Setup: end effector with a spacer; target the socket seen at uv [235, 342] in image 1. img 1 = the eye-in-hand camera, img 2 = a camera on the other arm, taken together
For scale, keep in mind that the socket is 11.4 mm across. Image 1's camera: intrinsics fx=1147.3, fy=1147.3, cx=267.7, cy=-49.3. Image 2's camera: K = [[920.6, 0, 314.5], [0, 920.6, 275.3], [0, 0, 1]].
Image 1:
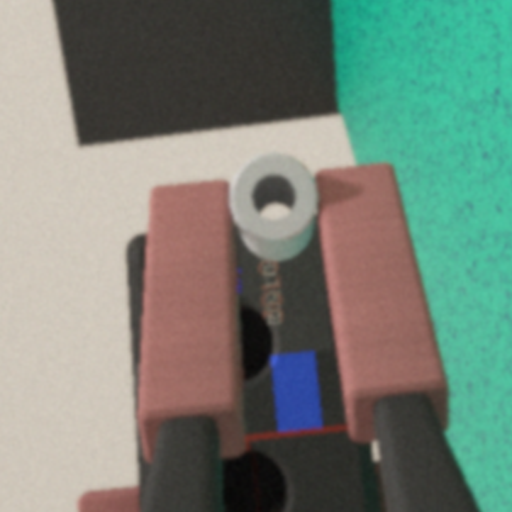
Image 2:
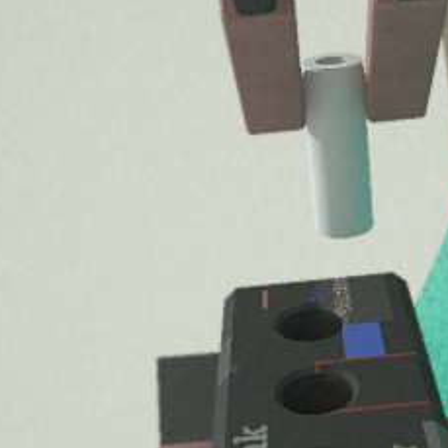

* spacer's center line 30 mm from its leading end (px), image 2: [331, 64]
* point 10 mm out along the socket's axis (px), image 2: [305, 270]
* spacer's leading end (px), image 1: [276, 222]
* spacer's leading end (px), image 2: [344, 226]

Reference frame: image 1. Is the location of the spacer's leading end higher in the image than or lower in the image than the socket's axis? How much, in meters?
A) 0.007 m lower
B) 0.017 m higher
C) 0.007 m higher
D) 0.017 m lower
B

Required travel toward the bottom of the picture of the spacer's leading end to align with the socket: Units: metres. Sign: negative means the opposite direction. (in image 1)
0.017
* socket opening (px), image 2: [310, 321]
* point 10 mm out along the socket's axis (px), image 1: [232, 342]
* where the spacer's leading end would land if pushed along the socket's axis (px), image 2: [348, 275]
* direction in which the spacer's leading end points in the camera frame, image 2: [0.09, 0.88, 0.46]
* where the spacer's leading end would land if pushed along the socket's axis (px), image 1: [277, 229]
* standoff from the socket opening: 0.010 m

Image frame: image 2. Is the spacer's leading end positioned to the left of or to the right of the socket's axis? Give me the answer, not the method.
right

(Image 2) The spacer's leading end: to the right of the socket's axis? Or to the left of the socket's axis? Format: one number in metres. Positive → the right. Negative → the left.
0.008
